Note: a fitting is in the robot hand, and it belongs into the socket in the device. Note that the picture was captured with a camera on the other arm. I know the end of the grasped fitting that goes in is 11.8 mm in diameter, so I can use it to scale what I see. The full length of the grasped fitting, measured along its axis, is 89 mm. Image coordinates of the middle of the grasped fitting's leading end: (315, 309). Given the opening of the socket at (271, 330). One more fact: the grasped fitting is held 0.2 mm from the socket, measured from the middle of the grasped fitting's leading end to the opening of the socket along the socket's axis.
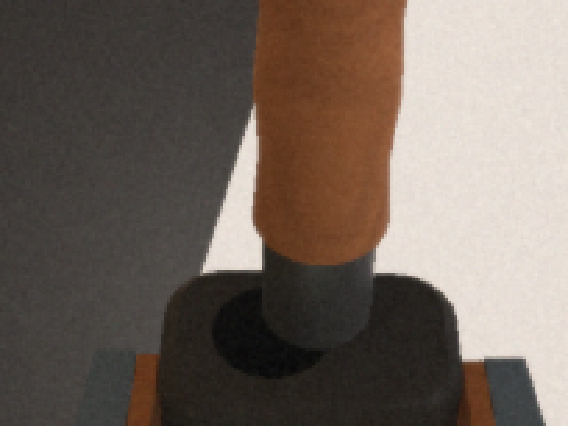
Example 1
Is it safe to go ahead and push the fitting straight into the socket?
Not yet. Move the fitting 4.6 mm to the left and 3.1 mm toward the viewer. Then push it straight in.
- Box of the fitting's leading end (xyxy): [264, 271, 367, 349]
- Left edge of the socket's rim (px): (212, 328)
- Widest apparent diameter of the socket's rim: 119 px
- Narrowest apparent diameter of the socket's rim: 91 px
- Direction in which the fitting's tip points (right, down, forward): [-0.03, 0.76, 0.65]
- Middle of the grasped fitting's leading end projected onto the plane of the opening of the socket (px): (315, 310)
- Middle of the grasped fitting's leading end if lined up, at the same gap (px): (271, 329)
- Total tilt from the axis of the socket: 0°
